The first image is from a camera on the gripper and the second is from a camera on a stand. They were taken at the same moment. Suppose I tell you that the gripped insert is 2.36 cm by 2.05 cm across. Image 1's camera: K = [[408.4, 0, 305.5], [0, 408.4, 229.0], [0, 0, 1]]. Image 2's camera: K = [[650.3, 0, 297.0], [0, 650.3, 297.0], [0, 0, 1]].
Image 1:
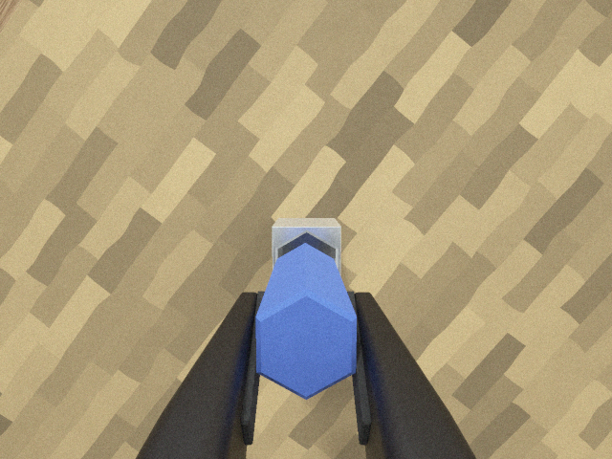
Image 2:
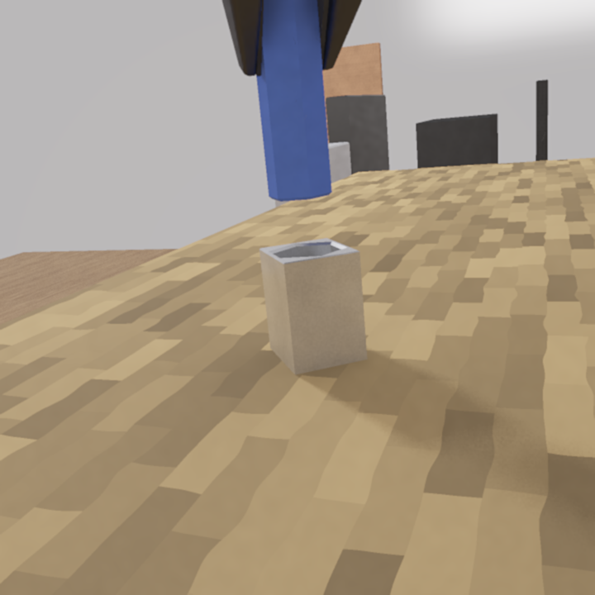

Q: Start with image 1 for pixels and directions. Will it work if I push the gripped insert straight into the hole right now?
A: Yes. It's lined up and straight, so push it straight in.
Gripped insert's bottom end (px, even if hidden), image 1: (305, 274)
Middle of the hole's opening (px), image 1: (306, 265)
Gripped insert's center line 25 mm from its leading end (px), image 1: (305, 292)
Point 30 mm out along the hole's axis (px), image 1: (306, 283)
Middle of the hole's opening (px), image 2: (307, 249)
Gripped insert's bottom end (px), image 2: (300, 197)
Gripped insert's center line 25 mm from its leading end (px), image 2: (293, 126)
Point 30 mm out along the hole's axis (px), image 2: (299, 167)
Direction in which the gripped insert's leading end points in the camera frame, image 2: [0.09, 0.96, 0.26]
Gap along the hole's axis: 0.0194 m
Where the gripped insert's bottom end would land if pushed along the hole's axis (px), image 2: (305, 249)
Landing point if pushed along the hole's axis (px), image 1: (305, 263)
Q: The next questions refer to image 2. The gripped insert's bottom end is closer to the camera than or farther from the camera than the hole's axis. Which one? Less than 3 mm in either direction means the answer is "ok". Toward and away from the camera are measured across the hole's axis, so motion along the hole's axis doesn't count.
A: ok
